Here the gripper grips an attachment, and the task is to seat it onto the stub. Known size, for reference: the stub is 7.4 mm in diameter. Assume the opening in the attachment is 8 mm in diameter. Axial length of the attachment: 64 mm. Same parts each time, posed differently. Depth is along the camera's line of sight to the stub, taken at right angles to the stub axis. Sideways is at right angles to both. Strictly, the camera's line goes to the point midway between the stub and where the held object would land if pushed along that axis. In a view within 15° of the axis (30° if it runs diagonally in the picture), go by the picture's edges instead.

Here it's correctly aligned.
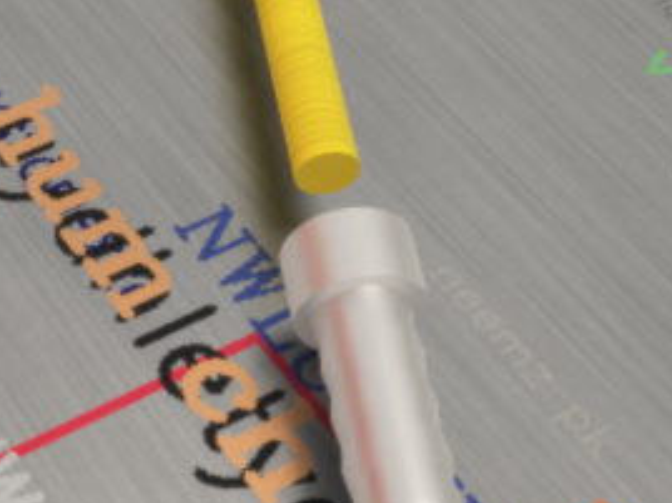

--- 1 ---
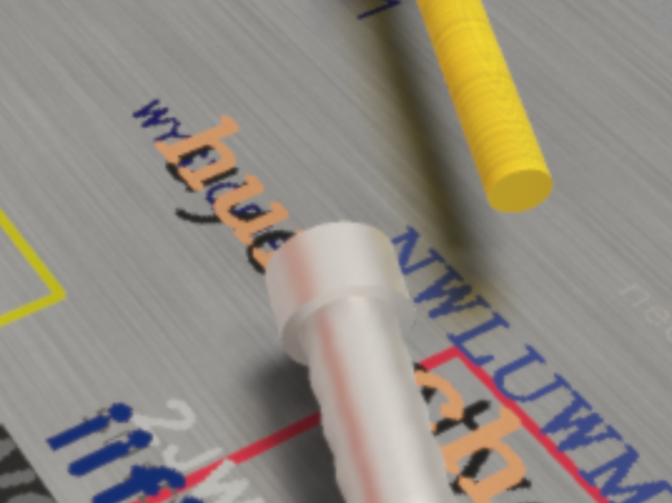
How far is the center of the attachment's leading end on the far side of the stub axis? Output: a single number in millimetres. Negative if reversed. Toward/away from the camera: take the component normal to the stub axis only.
-10.8
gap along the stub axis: 11.0 mm

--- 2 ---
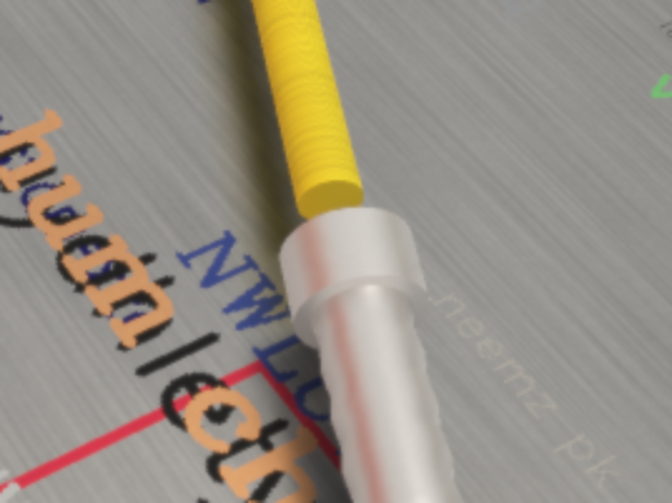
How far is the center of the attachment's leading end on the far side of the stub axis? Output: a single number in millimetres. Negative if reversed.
-1.2
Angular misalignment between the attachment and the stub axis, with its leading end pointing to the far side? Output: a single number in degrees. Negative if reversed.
0
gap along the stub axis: 7.5 mm

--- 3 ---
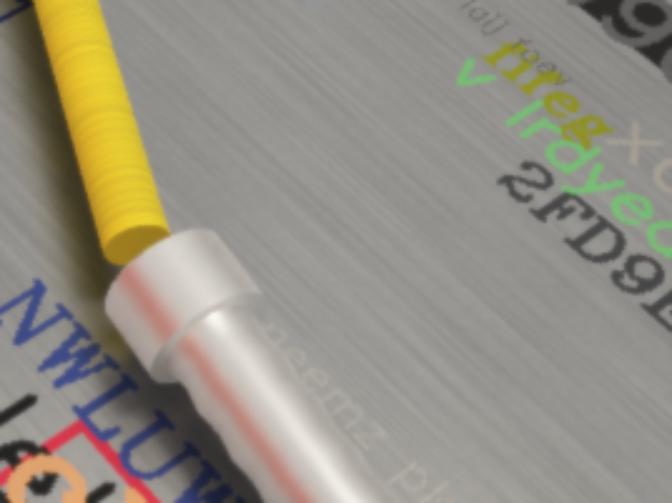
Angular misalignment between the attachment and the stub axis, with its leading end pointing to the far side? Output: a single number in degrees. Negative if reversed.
-6
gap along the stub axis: 4.1 mm

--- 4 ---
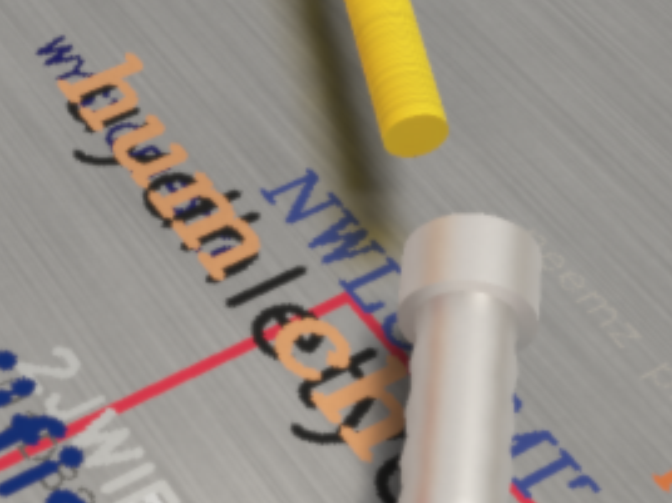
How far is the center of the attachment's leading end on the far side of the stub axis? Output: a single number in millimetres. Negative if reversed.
1.6
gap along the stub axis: 16.9 mm

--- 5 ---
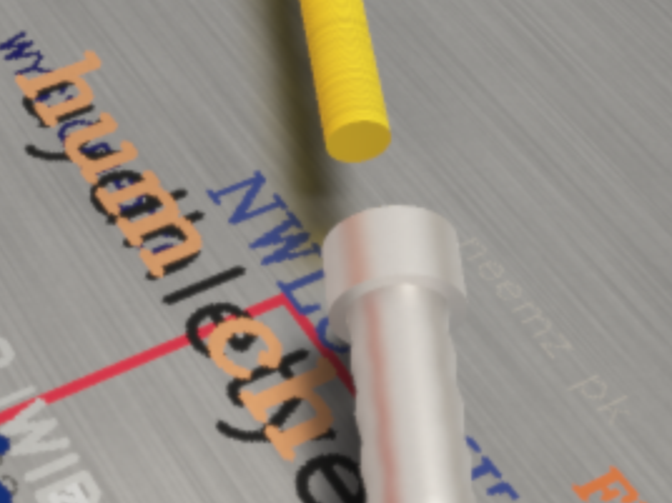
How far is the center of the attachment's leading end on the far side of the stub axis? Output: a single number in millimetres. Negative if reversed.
-1.4
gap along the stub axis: 16.4 mm

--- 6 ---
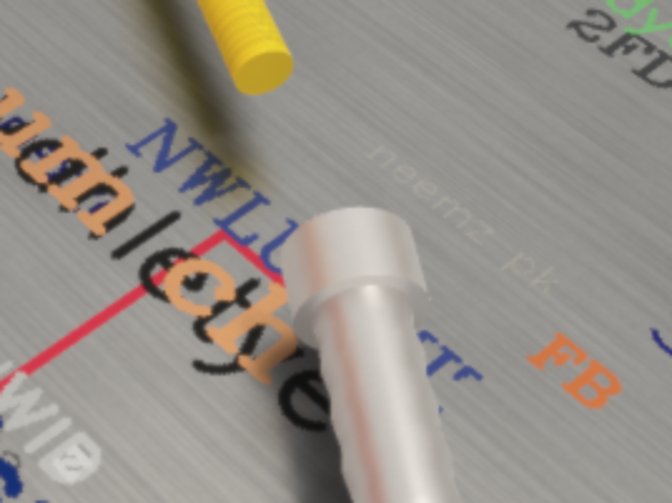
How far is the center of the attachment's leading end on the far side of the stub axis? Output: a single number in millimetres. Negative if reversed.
-1.5
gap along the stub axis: 28.1 mm

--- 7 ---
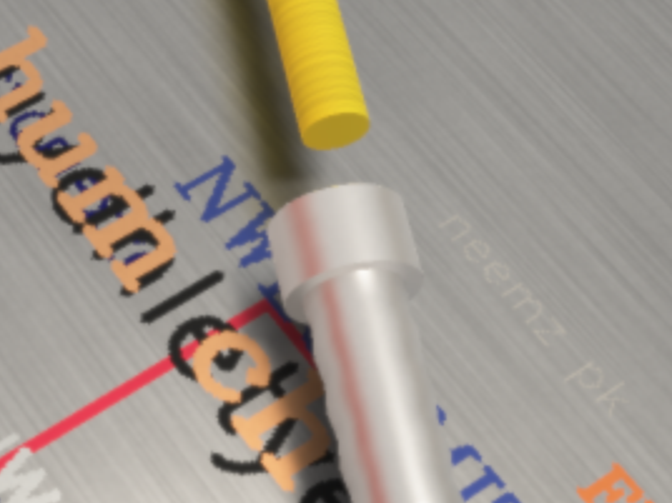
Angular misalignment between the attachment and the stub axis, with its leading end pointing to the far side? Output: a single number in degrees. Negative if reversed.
1
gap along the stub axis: 10.4 mm
